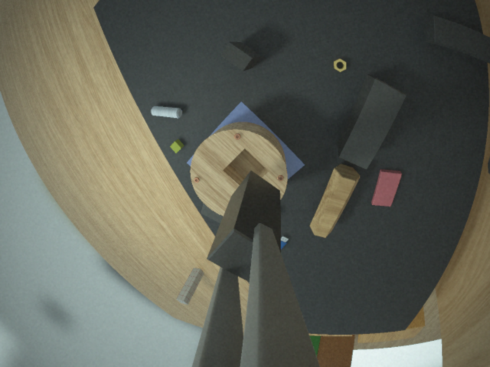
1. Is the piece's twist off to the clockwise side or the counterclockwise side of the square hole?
counterclockwise
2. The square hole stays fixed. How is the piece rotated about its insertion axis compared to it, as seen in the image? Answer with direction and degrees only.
counterclockwise 9.1 degrees
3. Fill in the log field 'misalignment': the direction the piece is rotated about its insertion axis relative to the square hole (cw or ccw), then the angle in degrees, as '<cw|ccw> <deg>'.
ccw 9.1
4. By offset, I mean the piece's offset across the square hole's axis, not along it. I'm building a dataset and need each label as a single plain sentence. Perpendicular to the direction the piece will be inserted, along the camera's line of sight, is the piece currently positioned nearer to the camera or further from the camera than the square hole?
It is positioned further from the camera.
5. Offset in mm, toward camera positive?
-11.3 mm
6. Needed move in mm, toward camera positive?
11.3 mm
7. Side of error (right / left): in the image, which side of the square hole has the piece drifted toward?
Right
